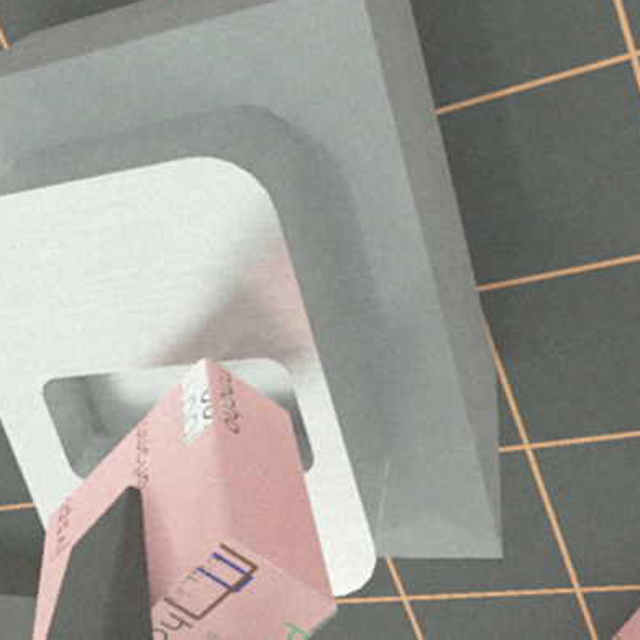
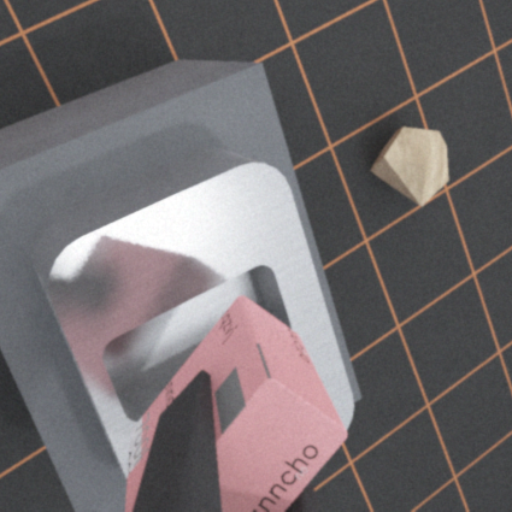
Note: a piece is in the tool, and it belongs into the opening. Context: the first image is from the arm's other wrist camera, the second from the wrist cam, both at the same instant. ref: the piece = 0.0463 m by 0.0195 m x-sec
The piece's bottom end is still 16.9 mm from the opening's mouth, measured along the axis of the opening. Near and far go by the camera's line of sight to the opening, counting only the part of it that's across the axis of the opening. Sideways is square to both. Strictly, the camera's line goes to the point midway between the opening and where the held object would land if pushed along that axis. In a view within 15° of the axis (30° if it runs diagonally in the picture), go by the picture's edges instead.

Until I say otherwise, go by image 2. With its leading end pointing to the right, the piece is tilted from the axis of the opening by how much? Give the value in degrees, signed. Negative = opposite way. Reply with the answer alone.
15
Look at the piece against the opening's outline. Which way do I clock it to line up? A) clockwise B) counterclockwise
A
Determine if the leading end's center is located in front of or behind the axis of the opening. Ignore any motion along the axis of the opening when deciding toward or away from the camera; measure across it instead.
behind
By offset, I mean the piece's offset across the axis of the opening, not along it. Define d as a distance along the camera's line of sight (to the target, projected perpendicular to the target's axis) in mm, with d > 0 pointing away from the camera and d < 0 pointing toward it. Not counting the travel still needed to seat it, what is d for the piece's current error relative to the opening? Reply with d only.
0.6
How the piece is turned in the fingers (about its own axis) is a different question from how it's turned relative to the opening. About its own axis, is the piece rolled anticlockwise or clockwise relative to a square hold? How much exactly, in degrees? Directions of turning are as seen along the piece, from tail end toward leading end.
1° anticlockwise
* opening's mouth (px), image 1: (171, 425)
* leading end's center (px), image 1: (164, 469)
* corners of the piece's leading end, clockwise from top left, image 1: (205, 354), (293, 414), (128, 571), (44, 520)
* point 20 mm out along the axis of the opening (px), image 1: (138, 492)
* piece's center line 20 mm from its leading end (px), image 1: (167, 555)
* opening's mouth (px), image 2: (201, 342)
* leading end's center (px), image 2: (214, 386)
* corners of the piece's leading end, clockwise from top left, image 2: (240, 292), (302, 337), (189, 475), (127, 434)
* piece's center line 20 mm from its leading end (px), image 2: (222, 432)
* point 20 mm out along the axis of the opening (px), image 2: (233, 375)
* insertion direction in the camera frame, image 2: [-0.35, -0.14, 0.93]
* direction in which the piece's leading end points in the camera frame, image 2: [-0.03, -0.16, 0.99]
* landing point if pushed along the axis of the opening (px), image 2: (189, 356)
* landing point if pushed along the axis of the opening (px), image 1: (190, 413)
